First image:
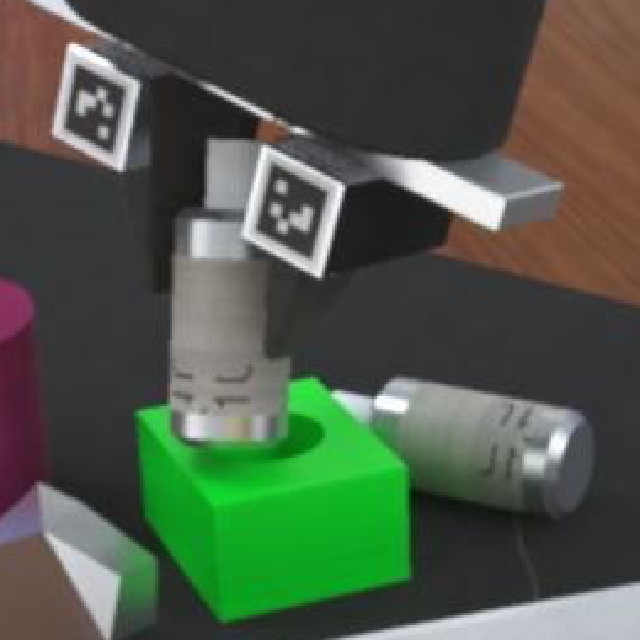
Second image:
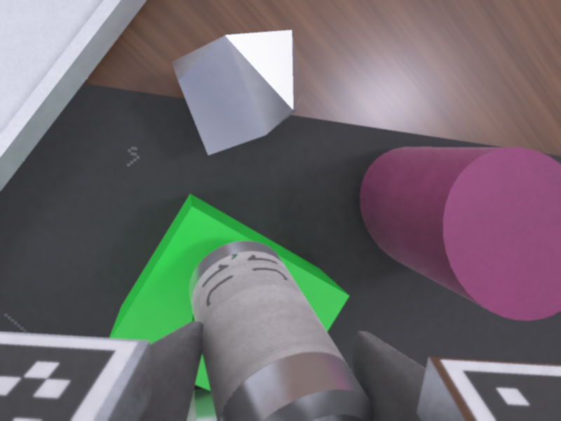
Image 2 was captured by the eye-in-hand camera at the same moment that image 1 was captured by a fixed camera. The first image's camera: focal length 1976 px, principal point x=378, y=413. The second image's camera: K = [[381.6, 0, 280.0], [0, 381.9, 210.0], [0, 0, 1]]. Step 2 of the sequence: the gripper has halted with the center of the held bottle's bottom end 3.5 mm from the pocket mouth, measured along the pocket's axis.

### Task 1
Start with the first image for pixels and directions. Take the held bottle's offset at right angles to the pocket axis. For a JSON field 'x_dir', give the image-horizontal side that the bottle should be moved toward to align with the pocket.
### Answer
right

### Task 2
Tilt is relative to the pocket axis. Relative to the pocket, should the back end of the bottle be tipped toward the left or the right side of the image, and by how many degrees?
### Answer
Toward the left side, 5 degrees

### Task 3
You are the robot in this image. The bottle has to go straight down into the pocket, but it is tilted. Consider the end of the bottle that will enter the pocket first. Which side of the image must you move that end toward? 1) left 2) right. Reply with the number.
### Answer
2

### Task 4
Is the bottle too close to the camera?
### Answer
Yes.

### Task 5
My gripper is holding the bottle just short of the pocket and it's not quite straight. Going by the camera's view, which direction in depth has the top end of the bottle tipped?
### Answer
Away from the camera

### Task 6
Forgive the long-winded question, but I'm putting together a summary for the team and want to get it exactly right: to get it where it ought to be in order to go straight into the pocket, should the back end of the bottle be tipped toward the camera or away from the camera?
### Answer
Toward
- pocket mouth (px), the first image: x=262, y=435
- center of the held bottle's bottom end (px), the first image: x=228, y=443
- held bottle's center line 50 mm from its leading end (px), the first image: x=237, y=164
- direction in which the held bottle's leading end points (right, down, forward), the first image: [-0.04, 0.99, 0.12]
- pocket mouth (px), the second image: x=241, y=320
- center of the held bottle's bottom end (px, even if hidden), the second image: x=236, y=277
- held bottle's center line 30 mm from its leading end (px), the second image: x=281, y=386
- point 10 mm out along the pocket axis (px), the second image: x=248, y=341
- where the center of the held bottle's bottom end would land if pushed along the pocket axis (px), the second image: x=234, y=273
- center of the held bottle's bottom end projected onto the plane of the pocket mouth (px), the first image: x=229, y=461
